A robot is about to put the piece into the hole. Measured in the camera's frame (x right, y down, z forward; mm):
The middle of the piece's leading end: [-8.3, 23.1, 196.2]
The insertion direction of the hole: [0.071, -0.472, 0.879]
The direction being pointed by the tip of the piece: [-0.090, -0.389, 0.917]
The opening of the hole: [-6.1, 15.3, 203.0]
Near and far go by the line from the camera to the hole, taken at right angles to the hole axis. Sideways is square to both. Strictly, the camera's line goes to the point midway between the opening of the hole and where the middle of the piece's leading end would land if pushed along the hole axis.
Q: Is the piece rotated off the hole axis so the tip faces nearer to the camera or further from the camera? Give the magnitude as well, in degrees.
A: Further, 7 degrees
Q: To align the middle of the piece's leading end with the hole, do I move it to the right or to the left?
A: Right
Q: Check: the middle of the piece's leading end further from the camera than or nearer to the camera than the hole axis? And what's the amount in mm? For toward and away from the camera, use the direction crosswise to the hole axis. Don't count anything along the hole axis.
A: Further, 4 mm
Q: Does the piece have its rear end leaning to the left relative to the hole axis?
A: No
